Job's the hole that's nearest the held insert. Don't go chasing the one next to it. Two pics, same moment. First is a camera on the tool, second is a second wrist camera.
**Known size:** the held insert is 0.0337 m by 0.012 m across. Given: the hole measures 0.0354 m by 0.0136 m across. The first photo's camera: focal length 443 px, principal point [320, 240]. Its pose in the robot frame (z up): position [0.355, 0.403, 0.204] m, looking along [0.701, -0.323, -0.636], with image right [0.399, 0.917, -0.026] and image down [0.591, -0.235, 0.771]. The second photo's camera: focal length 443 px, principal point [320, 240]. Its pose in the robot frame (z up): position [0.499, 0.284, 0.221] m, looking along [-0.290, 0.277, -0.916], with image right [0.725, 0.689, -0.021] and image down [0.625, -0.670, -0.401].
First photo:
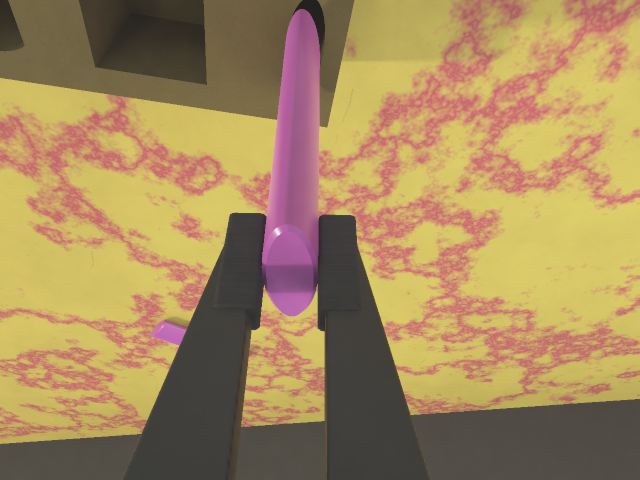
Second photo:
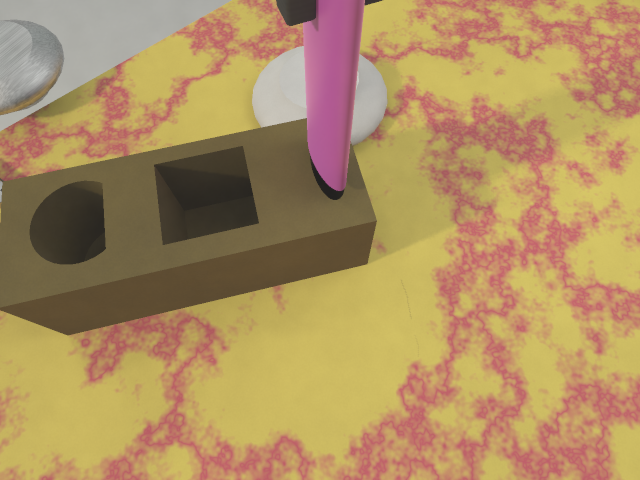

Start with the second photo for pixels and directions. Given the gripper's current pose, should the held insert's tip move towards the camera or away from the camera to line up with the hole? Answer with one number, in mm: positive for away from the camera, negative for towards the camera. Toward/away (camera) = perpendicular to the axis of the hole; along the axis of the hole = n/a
1
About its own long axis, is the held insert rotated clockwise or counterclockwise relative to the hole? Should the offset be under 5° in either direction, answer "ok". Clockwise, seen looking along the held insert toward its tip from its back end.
counterclockwise
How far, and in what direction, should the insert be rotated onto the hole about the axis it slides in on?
8 degrees clockwise
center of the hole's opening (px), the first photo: [304, 49]
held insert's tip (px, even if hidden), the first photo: [302, 58]
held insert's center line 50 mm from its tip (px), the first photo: [297, 150]
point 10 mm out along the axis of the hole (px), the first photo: [302, 63]
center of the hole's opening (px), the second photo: [327, 166]
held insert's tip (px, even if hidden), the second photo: [326, 160]
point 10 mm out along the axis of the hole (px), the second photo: [326, 153]
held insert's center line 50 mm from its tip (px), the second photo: [328, 74]
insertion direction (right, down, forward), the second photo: [0.02, 0.40, 0.92]
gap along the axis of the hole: 5 mm
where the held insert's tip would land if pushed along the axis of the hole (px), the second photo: [326, 167]
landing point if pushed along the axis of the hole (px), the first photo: [303, 50]
